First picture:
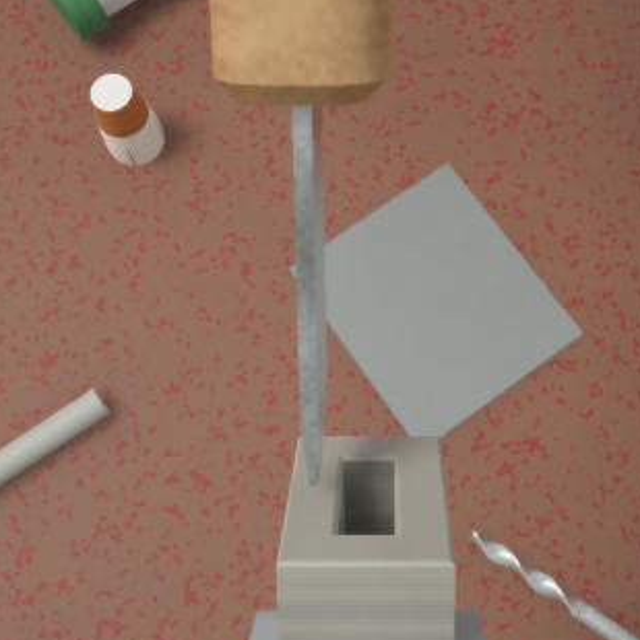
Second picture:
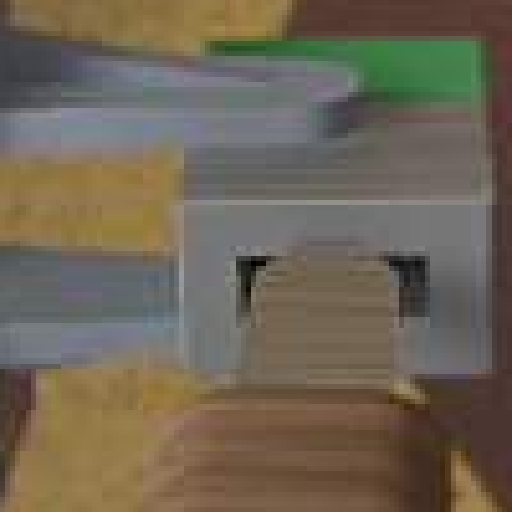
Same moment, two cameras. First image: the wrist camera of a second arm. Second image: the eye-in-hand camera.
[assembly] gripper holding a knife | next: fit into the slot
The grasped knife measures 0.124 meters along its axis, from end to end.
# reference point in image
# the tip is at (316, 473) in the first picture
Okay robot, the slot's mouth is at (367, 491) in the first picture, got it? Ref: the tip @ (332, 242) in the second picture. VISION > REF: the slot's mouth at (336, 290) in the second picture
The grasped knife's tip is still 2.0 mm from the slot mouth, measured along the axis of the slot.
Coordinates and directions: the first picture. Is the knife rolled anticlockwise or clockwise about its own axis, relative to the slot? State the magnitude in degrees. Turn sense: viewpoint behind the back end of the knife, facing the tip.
clockwise, 1 deg
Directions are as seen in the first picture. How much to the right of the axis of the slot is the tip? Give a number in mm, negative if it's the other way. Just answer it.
-5.1
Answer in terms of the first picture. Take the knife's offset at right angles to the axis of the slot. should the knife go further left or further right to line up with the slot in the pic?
further right
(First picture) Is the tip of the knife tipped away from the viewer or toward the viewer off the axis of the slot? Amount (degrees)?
away, 1 deg
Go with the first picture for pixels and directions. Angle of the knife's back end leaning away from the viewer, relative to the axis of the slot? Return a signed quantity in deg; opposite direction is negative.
-1
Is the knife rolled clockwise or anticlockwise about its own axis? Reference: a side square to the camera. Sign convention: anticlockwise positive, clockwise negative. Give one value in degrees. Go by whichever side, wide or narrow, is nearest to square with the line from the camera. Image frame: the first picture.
-5
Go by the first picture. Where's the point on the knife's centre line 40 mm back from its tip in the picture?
(307, 64)
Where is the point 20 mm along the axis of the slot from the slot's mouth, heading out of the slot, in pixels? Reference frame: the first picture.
(367, 300)
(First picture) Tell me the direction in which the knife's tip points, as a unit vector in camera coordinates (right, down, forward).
[0.00, 0.95, 0.30]
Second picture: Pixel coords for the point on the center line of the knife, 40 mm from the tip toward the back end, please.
(303, 491)
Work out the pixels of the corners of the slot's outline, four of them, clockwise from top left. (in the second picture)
(243, 261), (428, 260), (428, 320), (244, 321)
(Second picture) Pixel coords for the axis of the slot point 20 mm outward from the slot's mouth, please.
(330, 404)
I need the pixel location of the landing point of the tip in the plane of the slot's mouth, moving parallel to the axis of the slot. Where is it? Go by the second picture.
(332, 232)
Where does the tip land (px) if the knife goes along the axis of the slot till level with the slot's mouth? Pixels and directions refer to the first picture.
(316, 492)
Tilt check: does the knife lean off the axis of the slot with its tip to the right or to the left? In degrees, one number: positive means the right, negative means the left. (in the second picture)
1
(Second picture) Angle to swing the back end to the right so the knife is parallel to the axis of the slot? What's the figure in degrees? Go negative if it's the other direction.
1
